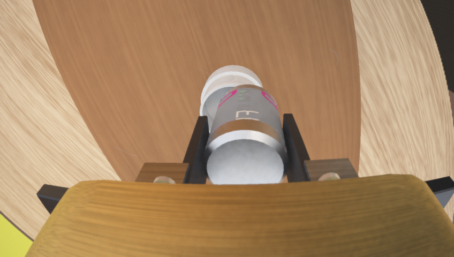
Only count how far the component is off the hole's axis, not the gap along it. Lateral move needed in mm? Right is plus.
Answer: -8 mm
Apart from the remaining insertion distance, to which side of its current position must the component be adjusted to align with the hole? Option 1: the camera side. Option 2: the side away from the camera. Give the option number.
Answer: 2
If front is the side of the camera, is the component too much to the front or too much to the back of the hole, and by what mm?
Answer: Too much to the front, 4 mm.
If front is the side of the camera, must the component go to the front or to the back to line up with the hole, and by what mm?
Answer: To the back, 4 mm.
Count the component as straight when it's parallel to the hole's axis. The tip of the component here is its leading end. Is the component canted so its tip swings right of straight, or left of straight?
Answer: Right
